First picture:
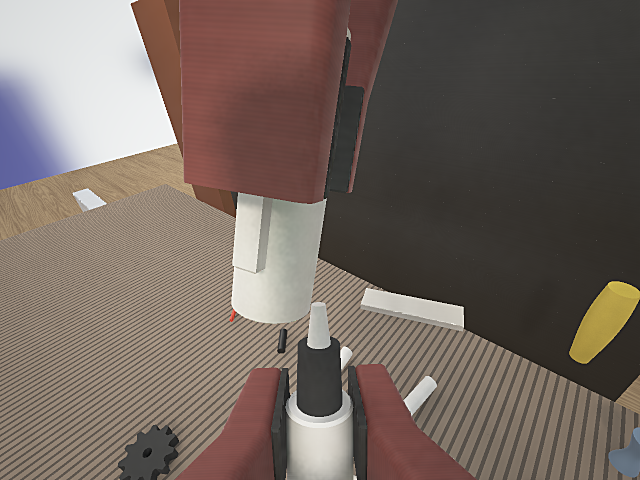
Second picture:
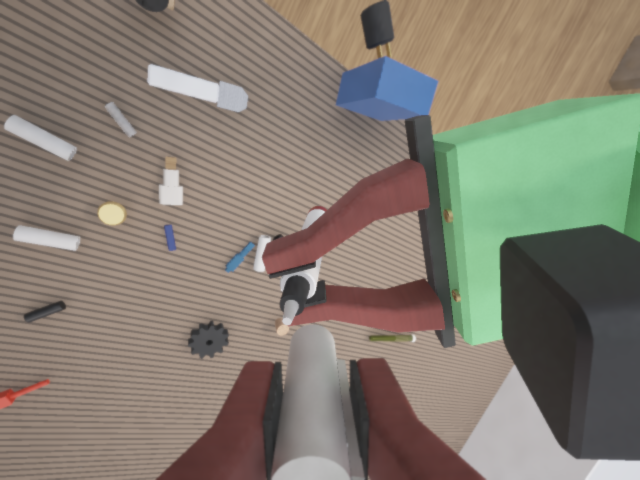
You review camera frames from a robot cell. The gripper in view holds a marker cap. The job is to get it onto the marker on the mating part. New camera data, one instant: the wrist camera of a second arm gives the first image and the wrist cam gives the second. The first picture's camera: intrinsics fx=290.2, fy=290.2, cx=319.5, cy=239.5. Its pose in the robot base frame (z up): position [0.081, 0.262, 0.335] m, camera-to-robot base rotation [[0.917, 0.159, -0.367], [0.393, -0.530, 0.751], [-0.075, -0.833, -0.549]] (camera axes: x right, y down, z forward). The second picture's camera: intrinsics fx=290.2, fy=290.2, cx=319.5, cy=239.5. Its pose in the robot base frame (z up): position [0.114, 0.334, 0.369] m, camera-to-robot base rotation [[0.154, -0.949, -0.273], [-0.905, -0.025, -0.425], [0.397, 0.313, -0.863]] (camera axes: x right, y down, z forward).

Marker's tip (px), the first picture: (318, 304)
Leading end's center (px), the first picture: (271, 304)
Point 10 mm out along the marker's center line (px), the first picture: (318, 258)
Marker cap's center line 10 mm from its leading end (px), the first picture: (277, 254)
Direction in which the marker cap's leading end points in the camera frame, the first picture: [-0.14, 0.96, 0.23]
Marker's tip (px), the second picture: (287, 321)
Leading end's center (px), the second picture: (312, 344)
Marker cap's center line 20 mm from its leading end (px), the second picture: (311, 385)
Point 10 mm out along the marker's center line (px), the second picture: (280, 342)
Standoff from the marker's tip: 2.2 mm
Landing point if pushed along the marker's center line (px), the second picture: (313, 339)
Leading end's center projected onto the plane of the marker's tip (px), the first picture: (271, 315)
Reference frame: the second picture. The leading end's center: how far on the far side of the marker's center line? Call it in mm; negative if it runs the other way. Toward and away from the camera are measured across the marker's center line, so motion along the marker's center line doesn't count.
5.1
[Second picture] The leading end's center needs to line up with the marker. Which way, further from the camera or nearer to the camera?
Nearer
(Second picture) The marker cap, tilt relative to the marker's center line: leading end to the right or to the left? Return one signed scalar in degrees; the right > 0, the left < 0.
-4
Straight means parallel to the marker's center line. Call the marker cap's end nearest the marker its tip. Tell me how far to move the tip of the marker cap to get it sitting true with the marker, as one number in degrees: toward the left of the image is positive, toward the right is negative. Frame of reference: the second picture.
-4°
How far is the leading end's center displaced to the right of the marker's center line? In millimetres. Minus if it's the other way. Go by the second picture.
10.1
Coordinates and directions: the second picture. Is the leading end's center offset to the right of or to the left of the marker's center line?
Right
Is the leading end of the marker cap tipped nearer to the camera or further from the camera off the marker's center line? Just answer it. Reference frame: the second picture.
Further
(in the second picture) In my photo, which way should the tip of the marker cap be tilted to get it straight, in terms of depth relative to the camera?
Toward the camera
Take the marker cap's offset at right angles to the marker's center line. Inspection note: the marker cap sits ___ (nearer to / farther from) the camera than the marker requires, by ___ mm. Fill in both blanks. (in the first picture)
Nearer to, 6.0 mm
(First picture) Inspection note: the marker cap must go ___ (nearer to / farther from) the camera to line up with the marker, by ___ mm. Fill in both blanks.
Farther from, 6.0 mm
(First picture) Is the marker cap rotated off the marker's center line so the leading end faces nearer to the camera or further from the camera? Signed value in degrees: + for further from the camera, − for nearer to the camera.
10
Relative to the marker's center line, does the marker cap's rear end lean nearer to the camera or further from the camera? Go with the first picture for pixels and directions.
Nearer
